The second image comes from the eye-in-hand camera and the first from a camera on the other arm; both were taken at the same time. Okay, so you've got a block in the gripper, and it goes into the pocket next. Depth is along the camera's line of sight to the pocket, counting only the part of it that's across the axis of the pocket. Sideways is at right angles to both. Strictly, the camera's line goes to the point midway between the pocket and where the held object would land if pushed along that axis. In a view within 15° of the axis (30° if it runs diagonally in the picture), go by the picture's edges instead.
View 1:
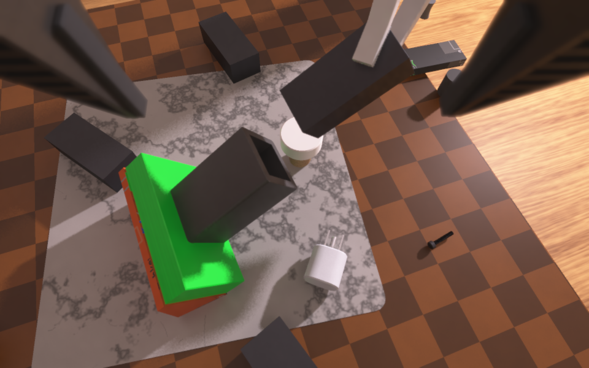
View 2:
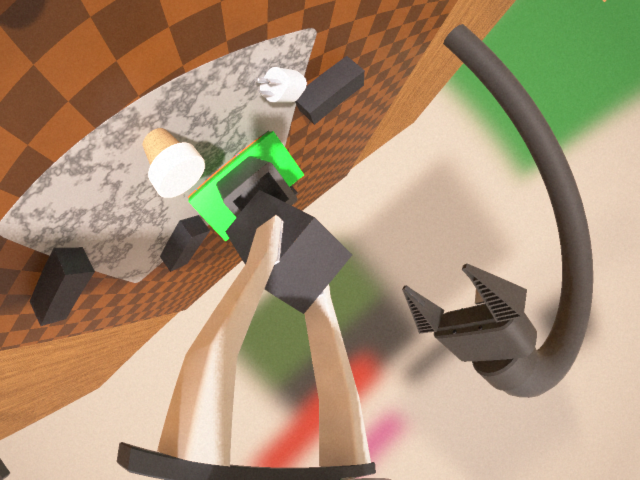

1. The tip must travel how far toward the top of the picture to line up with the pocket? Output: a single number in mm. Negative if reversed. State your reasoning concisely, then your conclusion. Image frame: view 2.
Tip at [257, 223], pocket at [261, 200]
Gap along the axis ≈ 36.0 mm
Pushed straight in, it lands at [247, 210]
Its miss has a component of 8.1 px toward the bottom of the picture
Scale that way ≈ 1.18 px/mm
Offset = 8.1 / 1.18 = 6.9 mm
Final answer: 6.9

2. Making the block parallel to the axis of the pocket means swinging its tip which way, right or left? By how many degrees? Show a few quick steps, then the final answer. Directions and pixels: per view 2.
Tip at [257, 223]
50 mm back along its center line: [282, 246]
If it were straight, that would be at [277, 251]
The difference has a component of 5.6 px right
At about 1.82 px/mm, that's 5.6 / 1.82 = 3.1 mm
Its rear end leans asin(3.1 / 50) = 4° that way, so its tip points left
Final answer: right, 4°

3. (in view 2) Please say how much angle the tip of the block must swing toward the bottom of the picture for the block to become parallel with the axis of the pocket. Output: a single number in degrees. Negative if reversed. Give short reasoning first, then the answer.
Tip at [257, 223]
50 mm back along its center line: [282, 246]
If it were straight, that would be at [277, 251]
The difference has a component of 3.7 px toward the top of the picture
At about 1.71 px/mm, that's 3.7 / 1.71 = 2.2 mm
Its rear end leans asin(2.2 / 50) = 3° that way, so its tip points toward the bottom of the picture
Final answer: -3

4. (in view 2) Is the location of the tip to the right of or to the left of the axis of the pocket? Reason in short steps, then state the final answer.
Tip at [257, 223], pocket at [261, 200]
Gap along the axis ≈ 36.0 mm
Pushed straight in, it lands at [247, 210]
Its miss has a component of 14.7 px left
Scale that way ≈ 1.2 px/mm
Offset = 14.7 / 1.2 = 12.2 mm
Final answer: left

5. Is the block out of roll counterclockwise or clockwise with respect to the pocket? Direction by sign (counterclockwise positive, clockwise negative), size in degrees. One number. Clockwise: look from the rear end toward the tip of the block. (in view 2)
9
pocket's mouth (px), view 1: [270, 158]
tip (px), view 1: [299, 115]
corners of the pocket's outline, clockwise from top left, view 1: [249, 134], [271, 144], [291, 181], [269, 175]
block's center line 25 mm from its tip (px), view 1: [327, 95]
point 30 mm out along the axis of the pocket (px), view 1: [300, 134]
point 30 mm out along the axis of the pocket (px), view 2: [271, 209]
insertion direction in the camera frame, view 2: [-0.41, -0.37, 0.83]
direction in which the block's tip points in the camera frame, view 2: [-0.47, -0.32, 0.82]
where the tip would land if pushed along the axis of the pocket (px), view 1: [264, 144]
